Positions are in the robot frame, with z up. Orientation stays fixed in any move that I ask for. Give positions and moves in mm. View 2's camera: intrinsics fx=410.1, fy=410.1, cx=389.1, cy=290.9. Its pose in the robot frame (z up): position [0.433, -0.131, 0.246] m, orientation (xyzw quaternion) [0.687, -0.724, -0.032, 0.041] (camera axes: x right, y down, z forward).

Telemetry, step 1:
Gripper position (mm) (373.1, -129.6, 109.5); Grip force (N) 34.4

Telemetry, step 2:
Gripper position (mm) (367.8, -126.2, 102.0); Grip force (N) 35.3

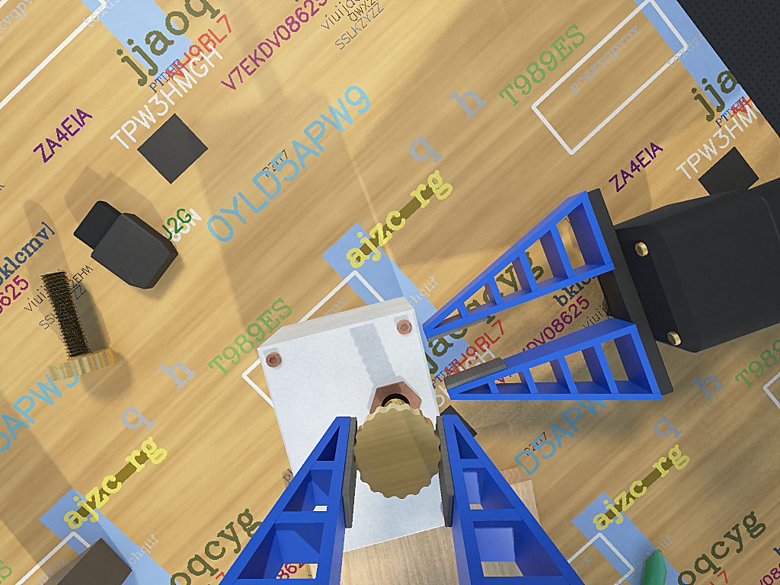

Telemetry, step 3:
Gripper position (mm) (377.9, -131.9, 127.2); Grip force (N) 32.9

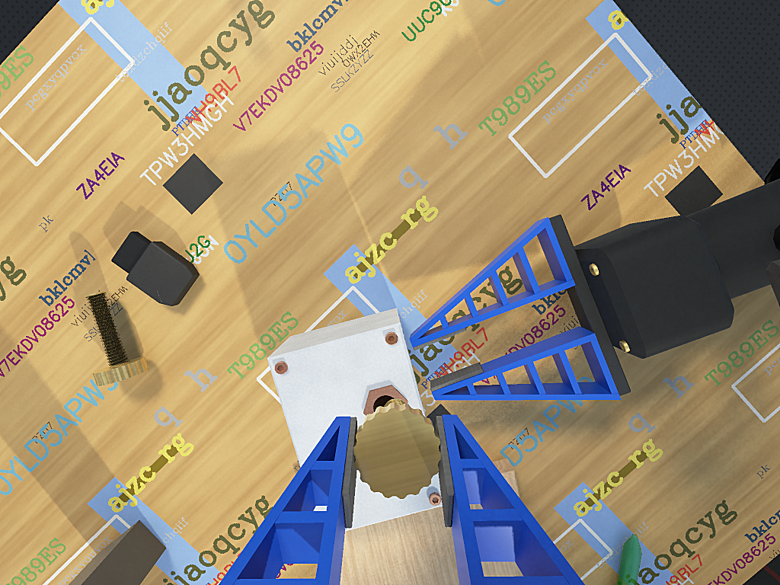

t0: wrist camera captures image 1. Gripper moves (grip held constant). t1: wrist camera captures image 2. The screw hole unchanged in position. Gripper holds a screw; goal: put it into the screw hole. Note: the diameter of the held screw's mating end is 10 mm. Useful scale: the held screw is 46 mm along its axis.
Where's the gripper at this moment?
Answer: (377.9, -131.9, 127.2)

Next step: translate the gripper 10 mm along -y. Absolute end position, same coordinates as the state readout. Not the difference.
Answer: (377.9, -141.9, 127.2)

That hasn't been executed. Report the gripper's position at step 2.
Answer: (367.8, -126.2, 102.0)
